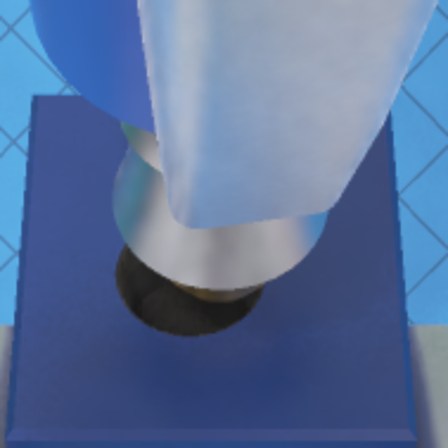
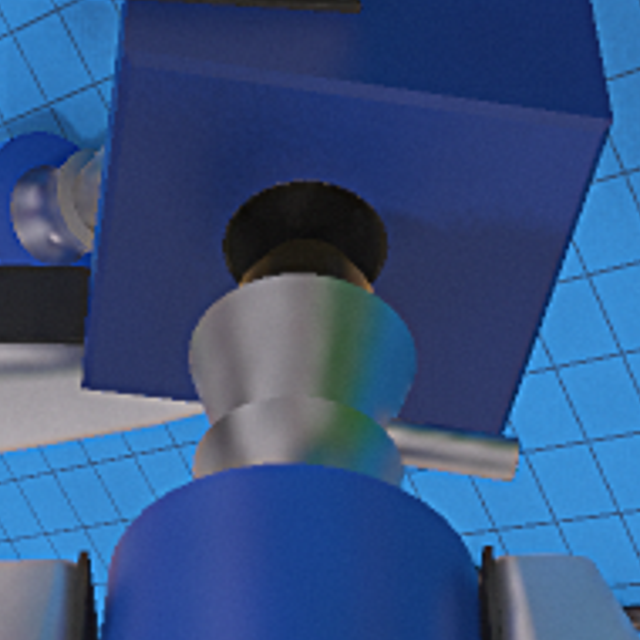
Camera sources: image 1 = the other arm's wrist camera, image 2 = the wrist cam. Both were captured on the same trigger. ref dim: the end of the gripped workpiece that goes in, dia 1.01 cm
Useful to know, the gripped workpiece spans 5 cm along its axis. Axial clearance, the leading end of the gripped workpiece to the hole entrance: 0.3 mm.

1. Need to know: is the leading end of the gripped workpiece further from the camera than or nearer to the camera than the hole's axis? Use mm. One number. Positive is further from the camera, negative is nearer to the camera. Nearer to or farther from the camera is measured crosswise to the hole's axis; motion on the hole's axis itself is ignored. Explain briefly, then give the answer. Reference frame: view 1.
View 1: tip at (219, 266), hole at (190, 273)
View 2: tip at (306, 275), hole at (305, 247)
Let g be the gap along the axis, d the offset away from view 1's camera, and s the offset to the right in view 1
s ≈ 2.3 mm
In view 1 it looks 0.5 mm out along the axis: 0.57 g + 0.82 d - 0.01 s = 0.5
In view 2 it looks 0.0 mm across the axis (right is positive): 0.98 d - 0.19 s = 0.0
Solving: g = 0.3 mm, d = 0.4 mm
Answer: 0.4

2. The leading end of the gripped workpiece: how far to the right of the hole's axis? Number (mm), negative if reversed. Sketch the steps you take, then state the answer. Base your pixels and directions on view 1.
Tip at (219, 266), hole at (190, 273)
Gap along the axis ≈ 0.3 mm
Pushed straight in, it lands at (219, 268)
Its miss has a component of 28.7 px to the right
Scale that way ≈ 12.45 px/mm
Offset = 28.7 / 12.45 = 2.3 mm
Answer: 2.3
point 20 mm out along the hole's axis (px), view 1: (186, 103)
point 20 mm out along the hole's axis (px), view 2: (310, 441)
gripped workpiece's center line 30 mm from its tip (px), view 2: (293, 581)
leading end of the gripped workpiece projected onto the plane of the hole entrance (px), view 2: (306, 273)

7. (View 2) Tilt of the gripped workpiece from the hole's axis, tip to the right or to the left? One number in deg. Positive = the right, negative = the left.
2

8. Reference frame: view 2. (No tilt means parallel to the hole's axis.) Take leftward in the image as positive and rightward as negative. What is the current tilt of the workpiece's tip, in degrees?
-2°
